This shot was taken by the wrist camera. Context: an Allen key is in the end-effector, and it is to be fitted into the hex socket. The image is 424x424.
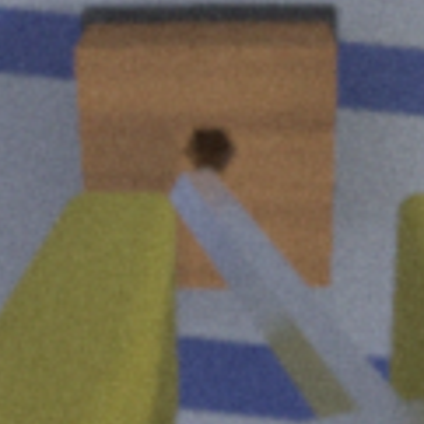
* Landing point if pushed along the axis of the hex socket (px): (201, 150)
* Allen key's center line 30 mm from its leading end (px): (313, 350)
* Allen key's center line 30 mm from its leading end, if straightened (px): (178, 350)
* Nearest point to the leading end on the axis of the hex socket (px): (205, 193)
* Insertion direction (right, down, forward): [0.00, -0.32, 0.95]
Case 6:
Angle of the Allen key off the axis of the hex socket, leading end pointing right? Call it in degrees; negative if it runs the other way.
-18
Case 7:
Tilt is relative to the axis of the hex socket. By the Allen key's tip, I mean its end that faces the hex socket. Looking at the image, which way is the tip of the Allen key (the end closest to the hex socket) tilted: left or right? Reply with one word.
left
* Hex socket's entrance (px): (209, 151)
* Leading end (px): (196, 192)
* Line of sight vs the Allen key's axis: 27°
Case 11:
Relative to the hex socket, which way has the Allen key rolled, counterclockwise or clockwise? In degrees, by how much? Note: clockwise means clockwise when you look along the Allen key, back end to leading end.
0°
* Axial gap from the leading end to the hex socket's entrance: 13 mm
